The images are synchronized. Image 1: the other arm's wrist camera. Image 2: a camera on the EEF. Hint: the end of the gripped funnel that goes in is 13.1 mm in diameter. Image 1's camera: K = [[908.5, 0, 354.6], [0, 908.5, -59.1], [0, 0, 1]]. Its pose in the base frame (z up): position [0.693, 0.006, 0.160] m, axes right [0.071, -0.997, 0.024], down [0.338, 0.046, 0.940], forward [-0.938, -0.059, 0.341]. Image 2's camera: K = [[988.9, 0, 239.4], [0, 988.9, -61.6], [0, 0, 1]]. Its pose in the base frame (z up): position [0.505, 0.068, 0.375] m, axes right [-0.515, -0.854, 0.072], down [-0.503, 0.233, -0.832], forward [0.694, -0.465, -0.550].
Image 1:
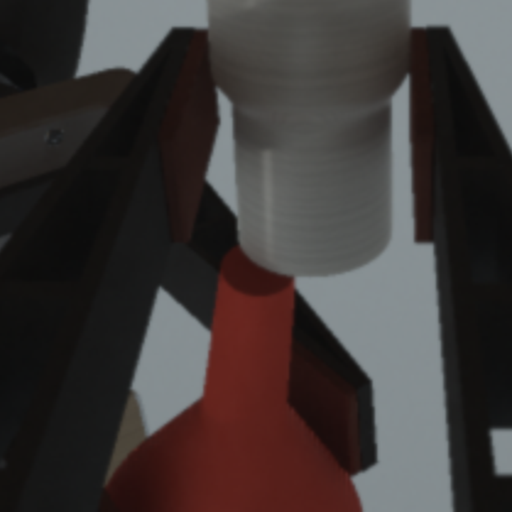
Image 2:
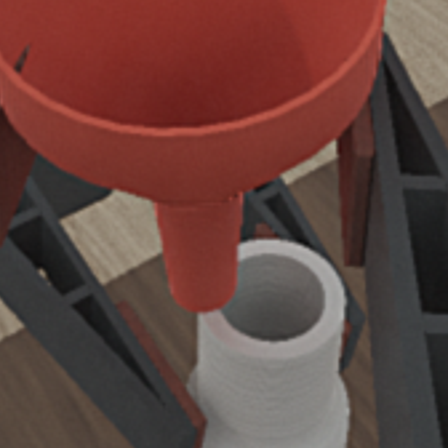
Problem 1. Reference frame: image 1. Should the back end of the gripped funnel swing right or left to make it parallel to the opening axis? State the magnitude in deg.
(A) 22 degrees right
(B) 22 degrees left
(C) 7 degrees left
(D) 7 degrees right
D

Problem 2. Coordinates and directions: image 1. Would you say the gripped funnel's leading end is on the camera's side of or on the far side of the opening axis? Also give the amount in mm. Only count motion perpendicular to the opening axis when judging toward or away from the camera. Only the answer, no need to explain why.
Camera's side, 6.7 mm

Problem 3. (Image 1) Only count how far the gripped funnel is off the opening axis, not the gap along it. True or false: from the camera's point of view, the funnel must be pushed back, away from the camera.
True

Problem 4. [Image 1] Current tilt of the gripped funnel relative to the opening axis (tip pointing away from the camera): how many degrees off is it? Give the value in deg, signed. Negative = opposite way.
-9

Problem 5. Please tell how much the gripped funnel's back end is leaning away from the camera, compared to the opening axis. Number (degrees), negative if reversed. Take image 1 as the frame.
9
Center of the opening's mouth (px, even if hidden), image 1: (315, 229)
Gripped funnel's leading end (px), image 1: (258, 267)
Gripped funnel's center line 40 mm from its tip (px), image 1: (238, 461)
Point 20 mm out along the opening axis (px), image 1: (319, 344)
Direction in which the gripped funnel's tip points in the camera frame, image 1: [0.12, -0.91, -0.40]
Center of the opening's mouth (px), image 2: (271, 295)
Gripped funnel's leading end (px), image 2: (203, 281)
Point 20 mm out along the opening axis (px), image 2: (276, 201)
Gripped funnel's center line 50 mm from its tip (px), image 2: (188, 67)
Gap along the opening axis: 1.2 mm
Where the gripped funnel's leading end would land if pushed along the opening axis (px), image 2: (203, 286)
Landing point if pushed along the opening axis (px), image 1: (258, 260)

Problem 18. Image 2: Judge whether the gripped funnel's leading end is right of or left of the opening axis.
Left

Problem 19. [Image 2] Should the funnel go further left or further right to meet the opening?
right
